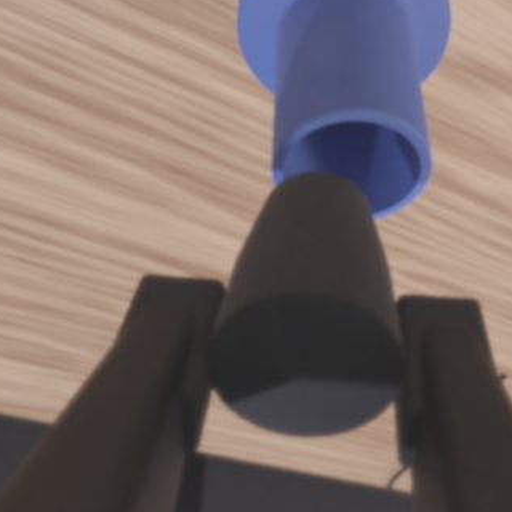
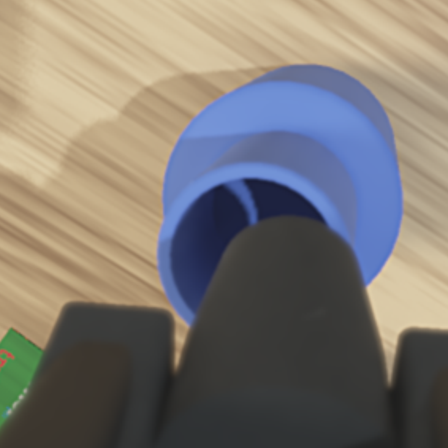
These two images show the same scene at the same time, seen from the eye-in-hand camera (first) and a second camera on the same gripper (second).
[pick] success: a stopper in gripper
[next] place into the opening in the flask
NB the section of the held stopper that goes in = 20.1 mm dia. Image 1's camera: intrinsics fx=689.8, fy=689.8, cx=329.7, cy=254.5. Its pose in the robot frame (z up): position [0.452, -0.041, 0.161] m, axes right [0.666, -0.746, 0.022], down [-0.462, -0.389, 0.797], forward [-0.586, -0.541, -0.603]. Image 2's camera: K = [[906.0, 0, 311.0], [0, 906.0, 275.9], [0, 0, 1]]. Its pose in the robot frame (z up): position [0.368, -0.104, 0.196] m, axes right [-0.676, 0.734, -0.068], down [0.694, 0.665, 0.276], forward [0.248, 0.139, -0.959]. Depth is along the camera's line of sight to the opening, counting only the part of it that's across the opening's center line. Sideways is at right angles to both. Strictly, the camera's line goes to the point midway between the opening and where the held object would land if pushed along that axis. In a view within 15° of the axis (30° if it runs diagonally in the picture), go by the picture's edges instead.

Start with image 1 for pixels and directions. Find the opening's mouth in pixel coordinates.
(351, 173)

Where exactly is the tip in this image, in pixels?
(316, 220)

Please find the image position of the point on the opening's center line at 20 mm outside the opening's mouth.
(358, 281)

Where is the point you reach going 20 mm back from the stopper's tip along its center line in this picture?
(310, 307)

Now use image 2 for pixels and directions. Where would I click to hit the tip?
(290, 276)

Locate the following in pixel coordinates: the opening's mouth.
(253, 261)

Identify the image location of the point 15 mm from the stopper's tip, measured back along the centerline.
(284, 361)

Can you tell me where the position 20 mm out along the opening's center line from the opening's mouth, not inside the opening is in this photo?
(227, 312)

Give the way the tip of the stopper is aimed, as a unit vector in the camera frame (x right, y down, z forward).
[0.02, -0.57, 0.82]

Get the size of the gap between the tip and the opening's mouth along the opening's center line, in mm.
8.5 mm

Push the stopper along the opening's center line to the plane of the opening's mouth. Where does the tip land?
(296, 257)

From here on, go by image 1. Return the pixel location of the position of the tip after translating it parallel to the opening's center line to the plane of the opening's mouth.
(316, 176)

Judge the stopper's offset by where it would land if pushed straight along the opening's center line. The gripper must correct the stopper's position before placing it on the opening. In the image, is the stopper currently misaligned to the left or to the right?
To the left

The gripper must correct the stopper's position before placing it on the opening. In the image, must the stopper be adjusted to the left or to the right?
To the right

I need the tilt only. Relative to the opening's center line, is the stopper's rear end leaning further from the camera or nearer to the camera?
nearer

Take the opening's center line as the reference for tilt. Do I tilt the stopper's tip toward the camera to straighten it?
Yes.

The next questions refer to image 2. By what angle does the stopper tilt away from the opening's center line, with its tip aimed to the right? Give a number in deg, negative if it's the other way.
-9
